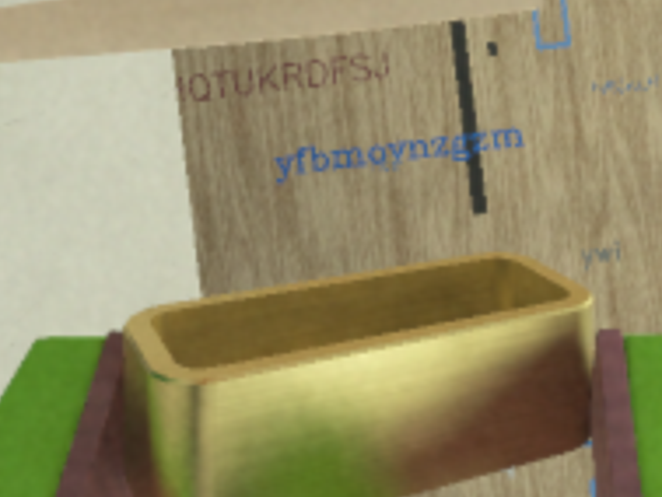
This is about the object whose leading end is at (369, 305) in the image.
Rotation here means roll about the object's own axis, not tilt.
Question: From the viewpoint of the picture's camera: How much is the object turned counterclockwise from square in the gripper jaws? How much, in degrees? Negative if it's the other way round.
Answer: +28

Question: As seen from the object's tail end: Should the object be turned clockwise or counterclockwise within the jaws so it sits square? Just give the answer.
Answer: Counterclockwise

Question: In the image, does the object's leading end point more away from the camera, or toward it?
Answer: Toward
